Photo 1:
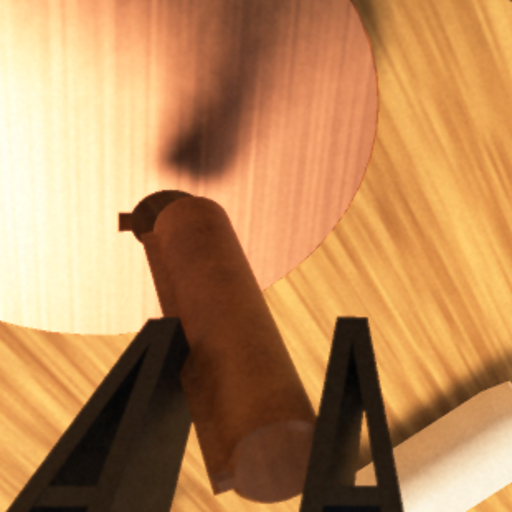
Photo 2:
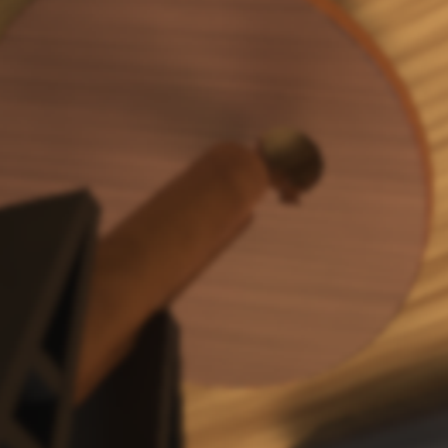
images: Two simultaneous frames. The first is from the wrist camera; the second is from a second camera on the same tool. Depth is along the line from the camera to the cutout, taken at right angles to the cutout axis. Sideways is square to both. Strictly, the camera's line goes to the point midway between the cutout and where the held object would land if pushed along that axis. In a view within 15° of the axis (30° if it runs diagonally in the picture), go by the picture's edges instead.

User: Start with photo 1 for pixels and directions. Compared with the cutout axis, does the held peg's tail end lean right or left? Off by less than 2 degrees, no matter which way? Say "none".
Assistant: right

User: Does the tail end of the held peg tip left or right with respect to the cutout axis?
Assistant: right

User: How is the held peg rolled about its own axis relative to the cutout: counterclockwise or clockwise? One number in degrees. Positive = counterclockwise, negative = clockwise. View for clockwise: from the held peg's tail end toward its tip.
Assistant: 15

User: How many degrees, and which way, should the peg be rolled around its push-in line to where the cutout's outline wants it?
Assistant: 15° clockwise.

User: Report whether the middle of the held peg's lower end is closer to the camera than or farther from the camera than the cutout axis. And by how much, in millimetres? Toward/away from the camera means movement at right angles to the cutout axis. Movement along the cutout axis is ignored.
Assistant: 4.3 mm closer

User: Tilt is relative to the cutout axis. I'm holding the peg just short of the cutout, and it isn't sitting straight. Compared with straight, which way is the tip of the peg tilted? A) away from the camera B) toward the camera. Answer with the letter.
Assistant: A
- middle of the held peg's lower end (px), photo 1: (191, 227)
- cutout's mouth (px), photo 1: (169, 221)
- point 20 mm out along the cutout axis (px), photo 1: (185, 305)
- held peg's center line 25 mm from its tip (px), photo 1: (227, 322)
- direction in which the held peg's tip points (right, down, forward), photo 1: [-0.41, -0.46, 0.78]
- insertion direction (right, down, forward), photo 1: [-0.35, -0.57, 0.74]
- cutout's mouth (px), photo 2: (288, 161)
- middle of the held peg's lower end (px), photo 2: (236, 174)
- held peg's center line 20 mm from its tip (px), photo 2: (164, 239)
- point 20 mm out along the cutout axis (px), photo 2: (245, 229)
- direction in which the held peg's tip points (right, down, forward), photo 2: [0.33, -0.38, 0.86]
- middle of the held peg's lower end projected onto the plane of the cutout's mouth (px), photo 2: (255, 146)
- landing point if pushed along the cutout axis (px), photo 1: (184, 192)

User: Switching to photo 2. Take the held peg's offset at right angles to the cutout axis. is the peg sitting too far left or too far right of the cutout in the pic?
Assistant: too far left

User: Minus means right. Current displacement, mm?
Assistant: 5.0 mm
